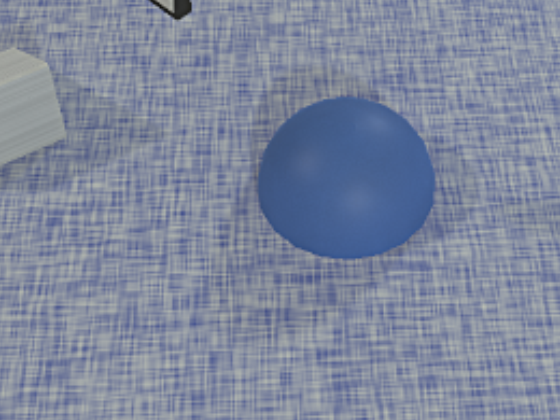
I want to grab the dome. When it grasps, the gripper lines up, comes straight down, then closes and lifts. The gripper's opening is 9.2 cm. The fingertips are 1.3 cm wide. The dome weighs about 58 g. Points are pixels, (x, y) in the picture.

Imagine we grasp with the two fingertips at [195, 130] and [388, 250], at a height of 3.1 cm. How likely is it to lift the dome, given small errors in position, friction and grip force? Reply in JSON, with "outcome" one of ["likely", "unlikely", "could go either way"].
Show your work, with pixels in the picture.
Way in: clear.
Between the pads: nothing. They close 0.8 cm short of it.
Answer: {"outcome": "unlikely"}
